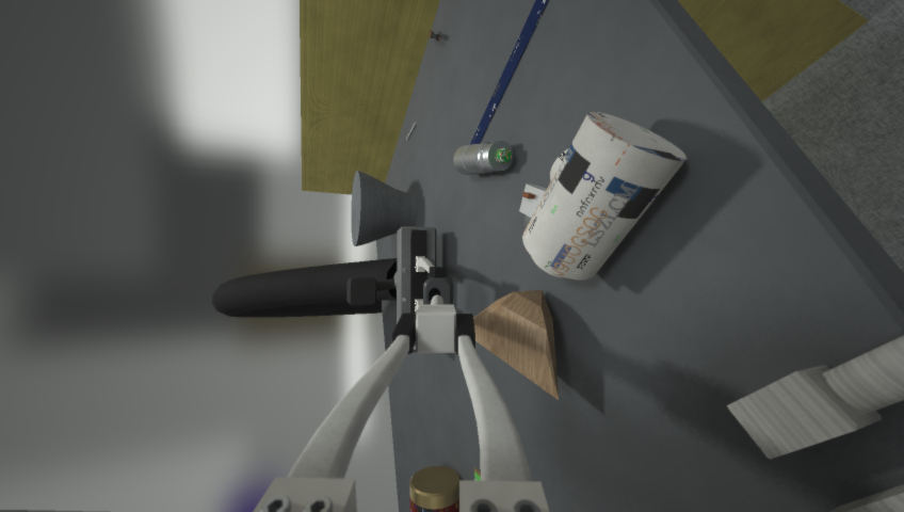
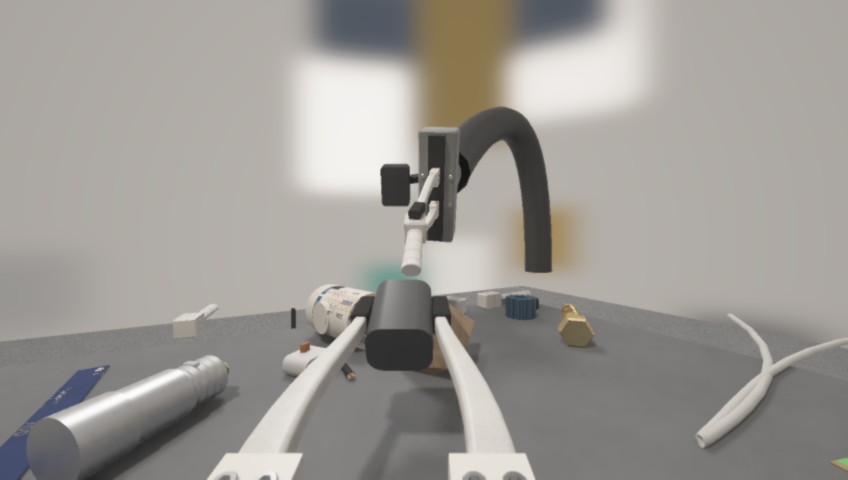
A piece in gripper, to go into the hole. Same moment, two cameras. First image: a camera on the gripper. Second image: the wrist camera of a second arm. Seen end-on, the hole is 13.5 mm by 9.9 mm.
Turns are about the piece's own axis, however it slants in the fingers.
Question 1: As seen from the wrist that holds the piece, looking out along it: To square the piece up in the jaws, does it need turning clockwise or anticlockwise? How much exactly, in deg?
0°

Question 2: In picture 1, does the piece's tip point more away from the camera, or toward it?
away
